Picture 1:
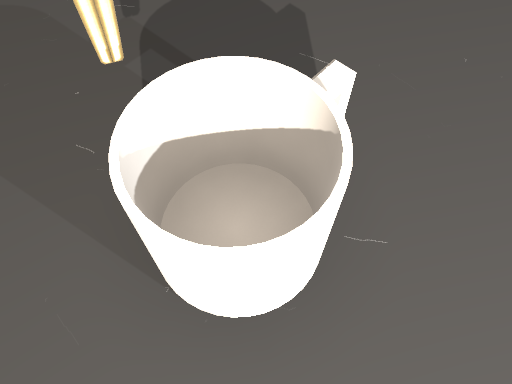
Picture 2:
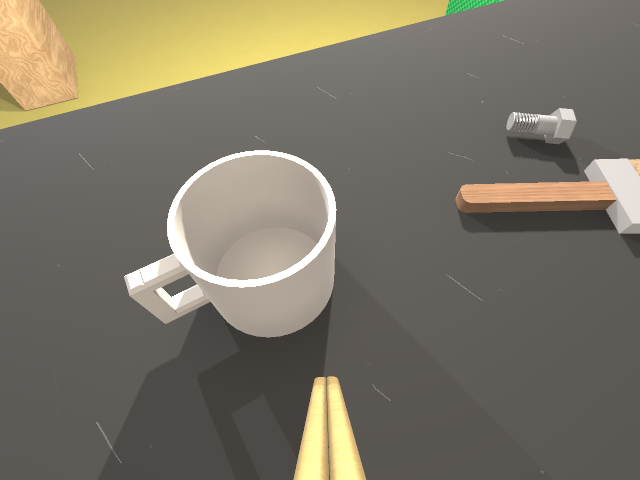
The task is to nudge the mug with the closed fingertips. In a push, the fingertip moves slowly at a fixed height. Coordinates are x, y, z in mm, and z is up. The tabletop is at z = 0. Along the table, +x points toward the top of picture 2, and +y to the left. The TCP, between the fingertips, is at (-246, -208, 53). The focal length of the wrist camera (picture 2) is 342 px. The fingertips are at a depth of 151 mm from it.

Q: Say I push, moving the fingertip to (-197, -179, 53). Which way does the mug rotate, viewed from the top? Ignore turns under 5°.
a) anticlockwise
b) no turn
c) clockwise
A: b

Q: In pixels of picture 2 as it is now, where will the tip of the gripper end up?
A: (268, 279)
